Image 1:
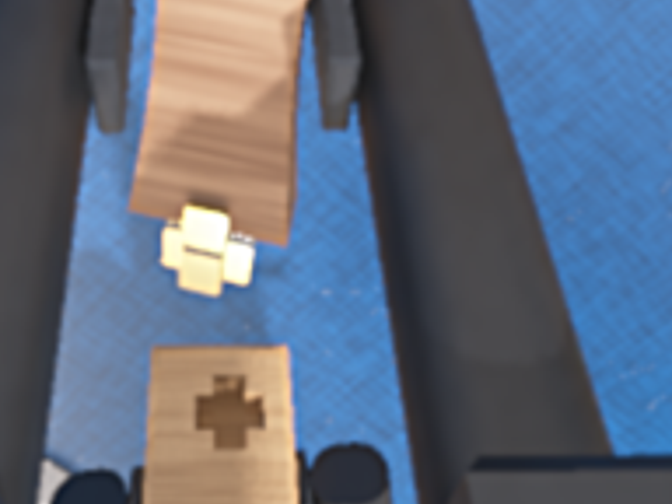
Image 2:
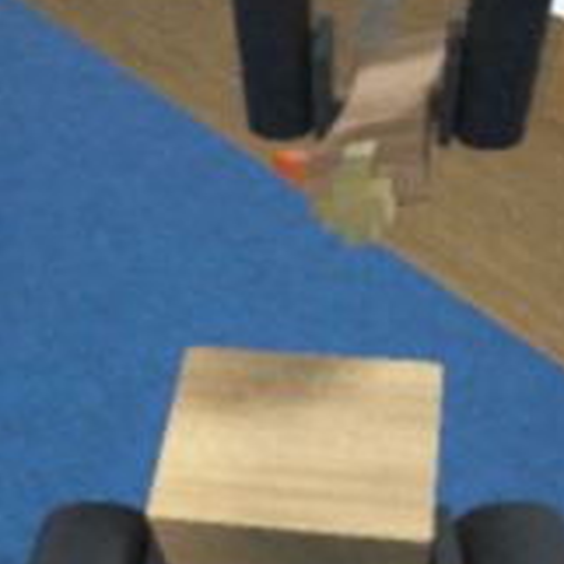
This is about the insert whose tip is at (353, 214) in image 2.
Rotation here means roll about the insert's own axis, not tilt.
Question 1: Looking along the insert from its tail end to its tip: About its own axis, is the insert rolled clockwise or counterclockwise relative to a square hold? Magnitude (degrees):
clockwise, 13°
